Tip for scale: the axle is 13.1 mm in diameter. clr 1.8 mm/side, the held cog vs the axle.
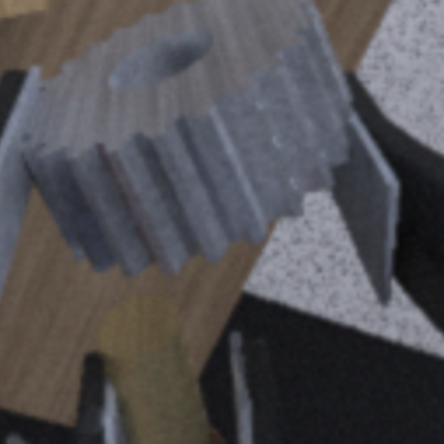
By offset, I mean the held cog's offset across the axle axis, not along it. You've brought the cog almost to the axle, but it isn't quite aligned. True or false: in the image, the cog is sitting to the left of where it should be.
False
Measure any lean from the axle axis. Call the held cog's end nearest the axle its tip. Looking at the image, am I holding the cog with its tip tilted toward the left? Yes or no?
No
